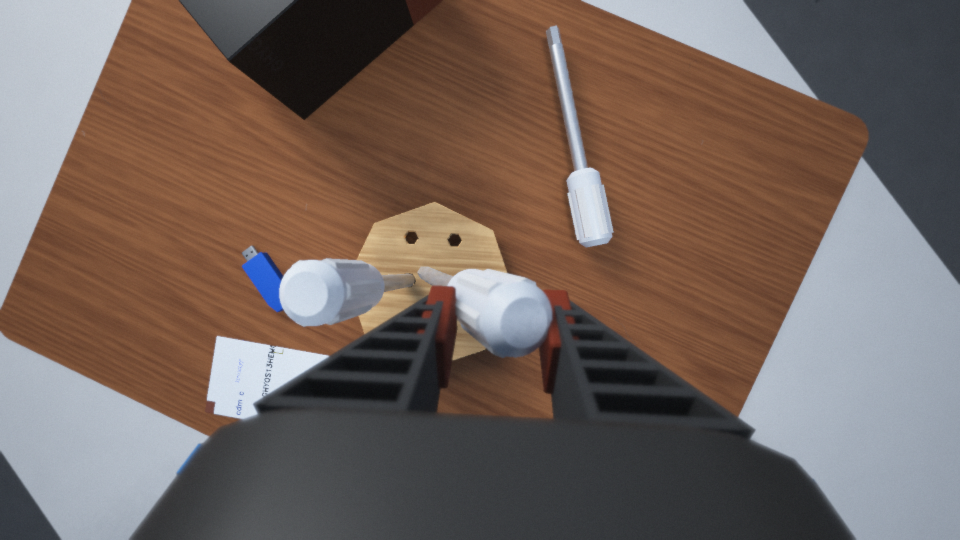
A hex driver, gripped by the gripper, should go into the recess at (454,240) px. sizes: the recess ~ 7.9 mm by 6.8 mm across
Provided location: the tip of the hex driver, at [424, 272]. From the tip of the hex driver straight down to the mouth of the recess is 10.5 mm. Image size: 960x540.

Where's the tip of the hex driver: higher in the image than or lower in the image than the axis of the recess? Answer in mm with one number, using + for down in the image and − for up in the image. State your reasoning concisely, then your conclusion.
Leading end at [424, 272], recess at [454, 240]
Gap along the axis ≈ 10.5 mm
Pushed straight in, it lands at [427, 272]
Its miss has a component of 31.9 px down in the image
Scale that way ≈ 1.8 px/mm
Offset = 31.9 / 1.8 = 17.7 mm
=> 17.7
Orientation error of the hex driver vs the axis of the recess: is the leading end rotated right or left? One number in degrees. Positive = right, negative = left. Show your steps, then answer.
Leading end at [424, 272]
50 mm back along its center line: [447, 283]
If it were straight, that would be at [399, 273]
The difference has a component of 45.9 px right
At about 2.51 px/mm, that's 45.9 / 2.51 = 18.3 mm
Its back end leans asin(18.3 / 50) = 21° that way, so its leading end points left
=> -21
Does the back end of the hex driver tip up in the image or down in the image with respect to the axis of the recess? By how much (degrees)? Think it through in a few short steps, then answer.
Leading end at [424, 272]
50 mm back along its center line: [447, 283]
If it were straight, that would be at [399, 273]
The difference has a component of 10.4 px down in the image
At about 2.53 px/mm, that's 10.4 / 2.53 = 4.1 mm
Its back end leans asin(4.1 / 50) = 5° that way, so its leading end points up in the image
=> 5° down
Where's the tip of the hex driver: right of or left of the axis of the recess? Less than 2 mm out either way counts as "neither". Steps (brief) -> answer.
Leading end at [424, 272], recess at [454, 240]
Gap along the axis ≈ 10.5 mm
Pushed straight in, it lands at [427, 272]
Its miss has a component of 27.0 px left
Scale that way ≈ 1.79 px/mm
Offset = 27.0 / 1.79 = 15.1 mm
=> Left
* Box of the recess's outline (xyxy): [447, 233, 461, 246]
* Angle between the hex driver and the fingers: 34°
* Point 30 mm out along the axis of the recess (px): [447, 235]
